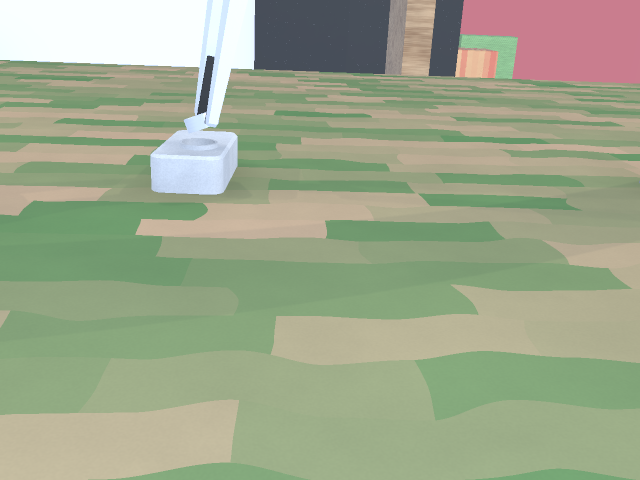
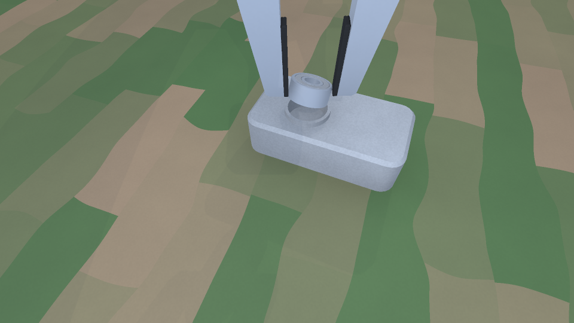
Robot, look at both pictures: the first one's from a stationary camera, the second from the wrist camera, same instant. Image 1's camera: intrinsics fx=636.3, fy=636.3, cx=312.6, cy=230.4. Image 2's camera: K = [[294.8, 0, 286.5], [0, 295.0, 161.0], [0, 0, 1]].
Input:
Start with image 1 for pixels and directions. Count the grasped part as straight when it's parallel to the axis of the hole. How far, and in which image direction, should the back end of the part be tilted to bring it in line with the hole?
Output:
19° to the right
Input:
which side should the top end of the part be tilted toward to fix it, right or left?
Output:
right
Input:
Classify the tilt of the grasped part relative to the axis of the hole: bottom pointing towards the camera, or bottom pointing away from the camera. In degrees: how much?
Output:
towards, 9 deg
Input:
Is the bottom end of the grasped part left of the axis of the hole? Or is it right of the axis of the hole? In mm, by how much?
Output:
right, 2.9 mm
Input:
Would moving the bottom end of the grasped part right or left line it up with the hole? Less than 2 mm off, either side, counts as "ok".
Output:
left
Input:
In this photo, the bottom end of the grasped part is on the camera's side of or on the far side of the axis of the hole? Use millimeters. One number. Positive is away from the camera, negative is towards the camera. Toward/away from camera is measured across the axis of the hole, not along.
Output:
0.1
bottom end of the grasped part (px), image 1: x=203, y=128
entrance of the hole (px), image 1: x=198, y=141
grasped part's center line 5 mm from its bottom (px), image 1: x=200, y=119
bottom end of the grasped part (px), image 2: x=307, y=98
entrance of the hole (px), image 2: x=307, y=106
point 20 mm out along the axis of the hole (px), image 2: x=310, y=66
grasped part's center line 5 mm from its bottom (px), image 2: x=310, y=86
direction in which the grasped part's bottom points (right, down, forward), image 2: [-0.21, 0.79, 0.57]
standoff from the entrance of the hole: 7.0 mm
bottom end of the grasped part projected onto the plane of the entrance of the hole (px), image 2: x=306, y=111
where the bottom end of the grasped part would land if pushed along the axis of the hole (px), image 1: x=204, y=141
